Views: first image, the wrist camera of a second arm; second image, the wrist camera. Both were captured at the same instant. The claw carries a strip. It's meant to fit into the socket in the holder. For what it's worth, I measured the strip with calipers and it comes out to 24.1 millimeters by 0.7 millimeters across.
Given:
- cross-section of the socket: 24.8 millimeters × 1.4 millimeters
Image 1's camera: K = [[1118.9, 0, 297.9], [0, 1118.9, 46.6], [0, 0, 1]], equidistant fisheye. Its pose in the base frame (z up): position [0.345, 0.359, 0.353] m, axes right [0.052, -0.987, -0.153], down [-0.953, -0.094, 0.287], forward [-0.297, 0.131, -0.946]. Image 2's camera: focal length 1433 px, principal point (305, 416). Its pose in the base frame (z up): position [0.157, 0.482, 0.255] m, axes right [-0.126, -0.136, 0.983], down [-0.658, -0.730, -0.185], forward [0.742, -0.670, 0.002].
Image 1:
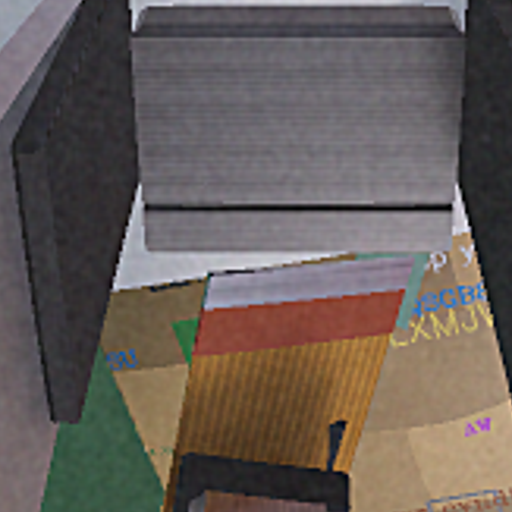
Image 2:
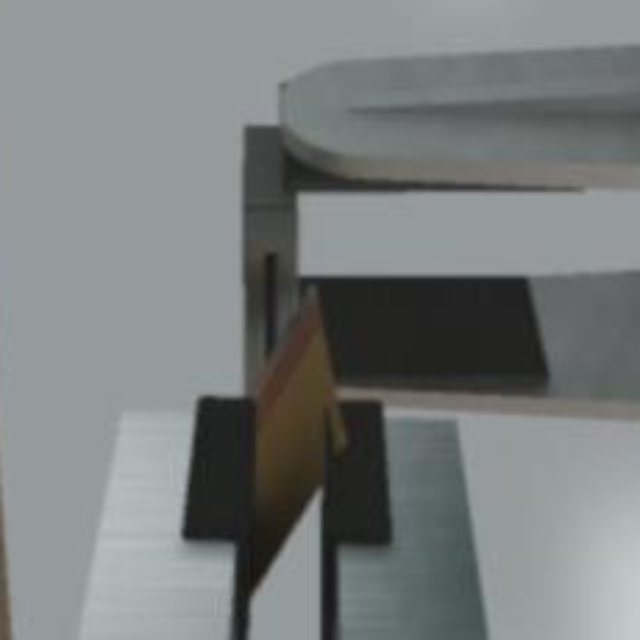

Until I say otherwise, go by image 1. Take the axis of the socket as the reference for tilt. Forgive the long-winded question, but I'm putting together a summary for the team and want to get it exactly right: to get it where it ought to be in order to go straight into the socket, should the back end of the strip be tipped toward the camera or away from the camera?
Away
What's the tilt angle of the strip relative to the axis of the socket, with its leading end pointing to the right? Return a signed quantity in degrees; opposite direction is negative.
12
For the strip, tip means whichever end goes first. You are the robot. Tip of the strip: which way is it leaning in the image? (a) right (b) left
a
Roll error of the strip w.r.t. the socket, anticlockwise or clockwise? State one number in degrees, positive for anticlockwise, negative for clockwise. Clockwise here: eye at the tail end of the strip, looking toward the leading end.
-26
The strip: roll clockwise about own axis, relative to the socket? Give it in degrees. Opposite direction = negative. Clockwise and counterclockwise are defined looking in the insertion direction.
26
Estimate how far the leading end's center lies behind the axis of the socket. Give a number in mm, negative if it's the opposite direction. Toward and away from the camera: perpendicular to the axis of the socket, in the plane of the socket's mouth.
0.4
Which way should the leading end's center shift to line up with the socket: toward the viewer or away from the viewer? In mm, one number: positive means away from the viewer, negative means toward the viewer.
-0.4
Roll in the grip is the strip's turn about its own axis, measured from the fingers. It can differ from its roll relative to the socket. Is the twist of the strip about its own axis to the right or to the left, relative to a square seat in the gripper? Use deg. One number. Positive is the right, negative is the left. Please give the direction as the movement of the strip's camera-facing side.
26
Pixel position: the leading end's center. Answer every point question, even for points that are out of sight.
(316, 265)
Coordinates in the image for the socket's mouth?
(298, 237)
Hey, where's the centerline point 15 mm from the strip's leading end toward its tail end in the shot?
(287, 380)
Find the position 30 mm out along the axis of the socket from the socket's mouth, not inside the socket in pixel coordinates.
(298, 453)
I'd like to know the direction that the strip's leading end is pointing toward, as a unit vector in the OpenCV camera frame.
[0.20, -0.92, -0.33]
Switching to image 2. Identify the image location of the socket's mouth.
(270, 334)
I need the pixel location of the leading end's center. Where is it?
(267, 365)
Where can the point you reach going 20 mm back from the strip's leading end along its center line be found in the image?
(279, 458)
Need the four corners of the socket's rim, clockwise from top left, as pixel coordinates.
(264, 254), (276, 254), (275, 407), (264, 407)
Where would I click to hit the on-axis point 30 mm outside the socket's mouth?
(272, 518)
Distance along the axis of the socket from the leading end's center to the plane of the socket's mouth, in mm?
3.6 mm
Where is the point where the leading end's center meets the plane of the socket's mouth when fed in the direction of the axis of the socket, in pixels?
(267, 345)
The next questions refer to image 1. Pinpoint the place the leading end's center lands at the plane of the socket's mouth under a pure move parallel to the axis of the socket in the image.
(317, 235)
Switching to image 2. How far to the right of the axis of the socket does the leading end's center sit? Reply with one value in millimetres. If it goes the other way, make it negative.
-0.4
